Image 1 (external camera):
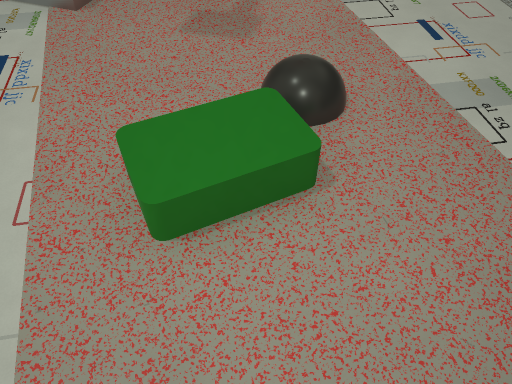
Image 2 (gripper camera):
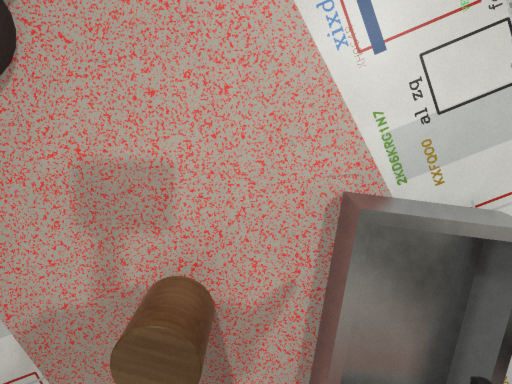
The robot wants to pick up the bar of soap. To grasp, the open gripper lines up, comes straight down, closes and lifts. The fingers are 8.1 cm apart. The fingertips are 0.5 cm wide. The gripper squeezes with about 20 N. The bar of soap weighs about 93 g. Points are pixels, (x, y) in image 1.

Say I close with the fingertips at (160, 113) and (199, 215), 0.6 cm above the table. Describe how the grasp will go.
A finger hits the bar of soap on the way in.
